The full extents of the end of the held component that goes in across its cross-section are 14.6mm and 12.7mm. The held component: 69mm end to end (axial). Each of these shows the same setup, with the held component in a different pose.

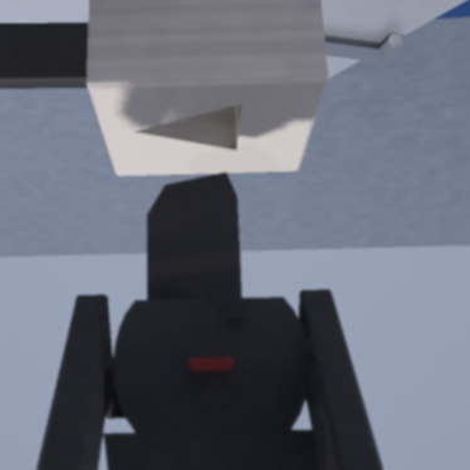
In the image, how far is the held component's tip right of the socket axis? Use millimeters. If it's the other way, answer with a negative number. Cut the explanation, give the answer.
0.0
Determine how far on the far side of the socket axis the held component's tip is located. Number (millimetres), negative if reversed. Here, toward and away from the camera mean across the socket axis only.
0.0
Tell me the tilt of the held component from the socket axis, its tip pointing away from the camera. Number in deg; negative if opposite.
0
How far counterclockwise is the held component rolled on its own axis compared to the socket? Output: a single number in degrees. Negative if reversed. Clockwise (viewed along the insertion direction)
0
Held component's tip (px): (205, 183)

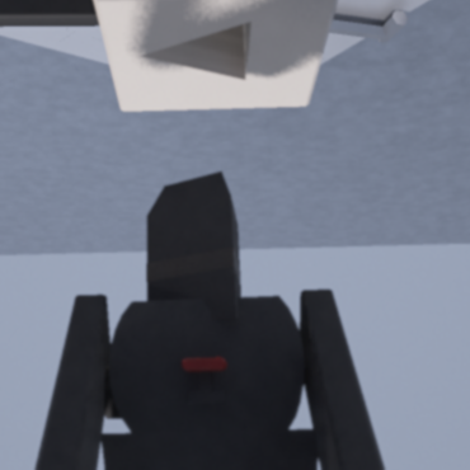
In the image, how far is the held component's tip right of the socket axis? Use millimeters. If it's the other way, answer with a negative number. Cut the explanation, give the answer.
-1.7
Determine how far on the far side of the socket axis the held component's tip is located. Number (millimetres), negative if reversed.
7.2
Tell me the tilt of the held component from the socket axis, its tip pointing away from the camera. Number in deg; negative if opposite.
0
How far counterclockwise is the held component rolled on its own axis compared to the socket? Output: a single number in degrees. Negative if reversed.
6
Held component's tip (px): (204, 183)

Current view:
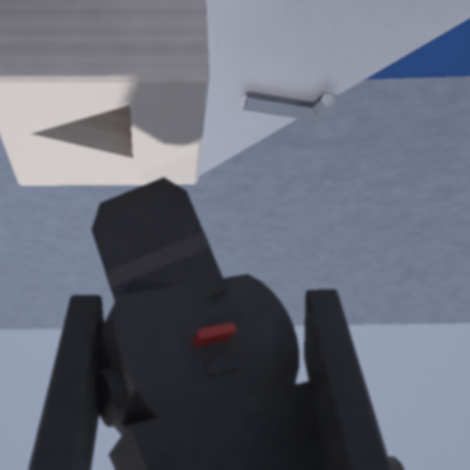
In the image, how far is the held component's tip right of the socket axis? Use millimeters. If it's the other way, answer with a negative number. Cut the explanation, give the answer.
6.0
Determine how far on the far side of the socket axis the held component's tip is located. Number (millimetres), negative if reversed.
0.8
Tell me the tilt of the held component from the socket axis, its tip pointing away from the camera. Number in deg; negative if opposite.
10
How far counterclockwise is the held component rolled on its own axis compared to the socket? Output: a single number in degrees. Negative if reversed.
-19
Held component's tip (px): (136, 198)

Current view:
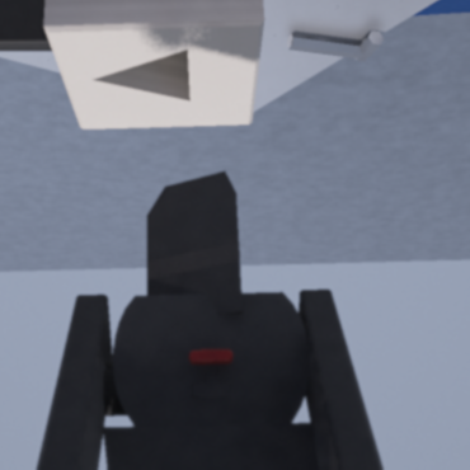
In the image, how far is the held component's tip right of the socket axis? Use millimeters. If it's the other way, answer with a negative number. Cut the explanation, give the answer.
7.0
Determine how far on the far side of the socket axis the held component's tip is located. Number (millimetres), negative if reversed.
-3.8
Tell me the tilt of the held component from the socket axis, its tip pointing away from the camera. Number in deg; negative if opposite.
3
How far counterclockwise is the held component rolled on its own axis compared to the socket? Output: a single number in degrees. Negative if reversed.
0
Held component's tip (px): (204, 185)

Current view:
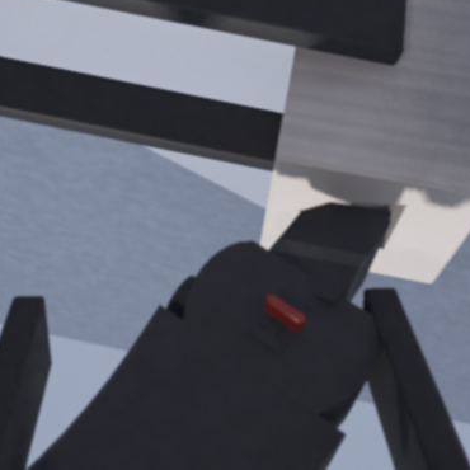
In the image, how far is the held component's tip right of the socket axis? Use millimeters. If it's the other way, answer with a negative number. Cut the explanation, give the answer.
0.4
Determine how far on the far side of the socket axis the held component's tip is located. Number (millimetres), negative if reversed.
-6.8
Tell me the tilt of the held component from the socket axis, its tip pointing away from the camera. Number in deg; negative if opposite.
19
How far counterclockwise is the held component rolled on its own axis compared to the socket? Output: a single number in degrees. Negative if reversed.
0
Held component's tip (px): (364, 221)
